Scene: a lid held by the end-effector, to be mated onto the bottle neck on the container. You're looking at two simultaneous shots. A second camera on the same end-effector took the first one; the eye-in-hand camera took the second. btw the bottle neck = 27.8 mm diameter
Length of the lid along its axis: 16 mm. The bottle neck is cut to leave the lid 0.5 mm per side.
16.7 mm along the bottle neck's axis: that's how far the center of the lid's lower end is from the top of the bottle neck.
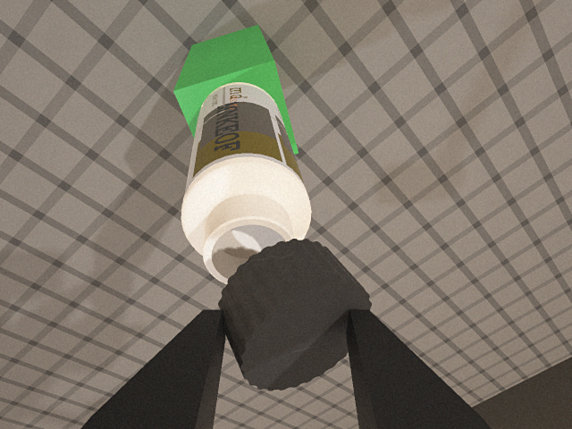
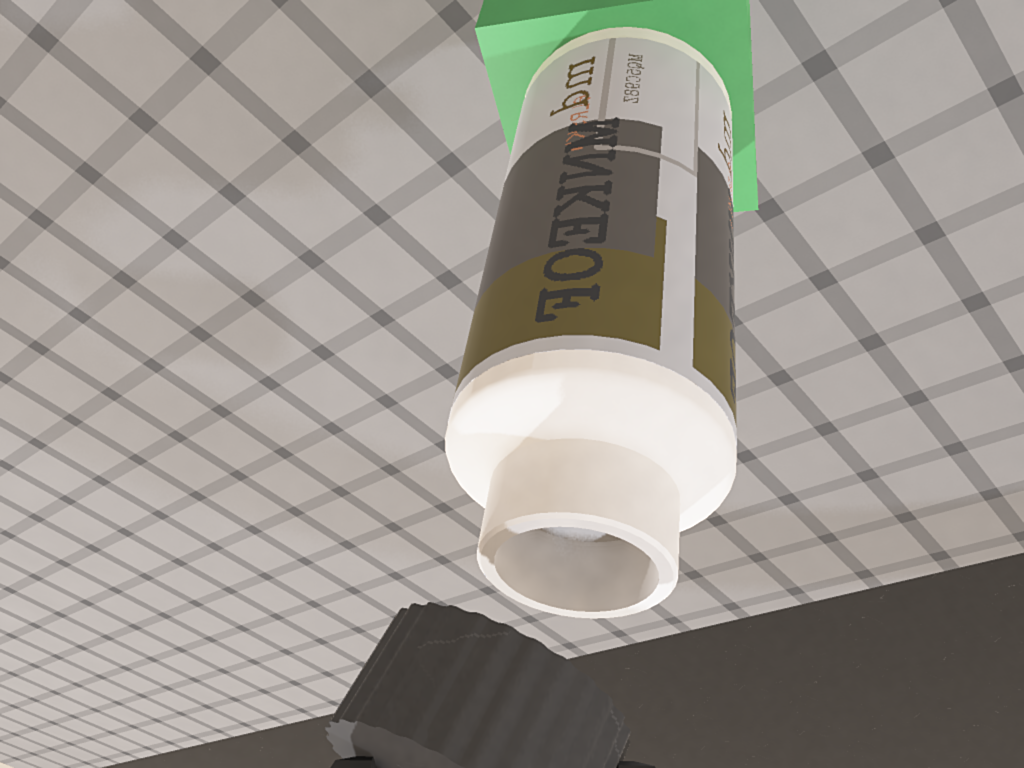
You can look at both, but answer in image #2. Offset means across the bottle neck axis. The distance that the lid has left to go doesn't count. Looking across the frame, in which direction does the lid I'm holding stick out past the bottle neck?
To the left.
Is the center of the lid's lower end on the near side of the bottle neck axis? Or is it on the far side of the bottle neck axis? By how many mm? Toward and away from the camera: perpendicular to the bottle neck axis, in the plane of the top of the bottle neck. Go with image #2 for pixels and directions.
Far side, 1 mm
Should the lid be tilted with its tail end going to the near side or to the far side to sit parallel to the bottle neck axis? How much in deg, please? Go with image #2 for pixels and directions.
Near side, 1 deg
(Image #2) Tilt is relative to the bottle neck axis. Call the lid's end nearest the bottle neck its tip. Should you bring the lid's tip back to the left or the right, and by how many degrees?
The left, 18°
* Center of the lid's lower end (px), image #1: (280, 292)
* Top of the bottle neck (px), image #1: (250, 255)
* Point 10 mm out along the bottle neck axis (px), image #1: (252, 279)
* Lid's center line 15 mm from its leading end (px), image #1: (308, 335)
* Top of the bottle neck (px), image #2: (575, 572)
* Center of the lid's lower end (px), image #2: (507, 683)
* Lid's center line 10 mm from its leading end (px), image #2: (471, 754)
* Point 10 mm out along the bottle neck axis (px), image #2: (568, 639)
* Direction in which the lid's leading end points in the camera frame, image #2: [0.45, -0.69, 0.57]
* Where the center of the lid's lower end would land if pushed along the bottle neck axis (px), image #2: (524, 569)
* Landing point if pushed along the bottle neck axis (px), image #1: (274, 251)
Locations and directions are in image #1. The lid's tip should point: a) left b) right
b
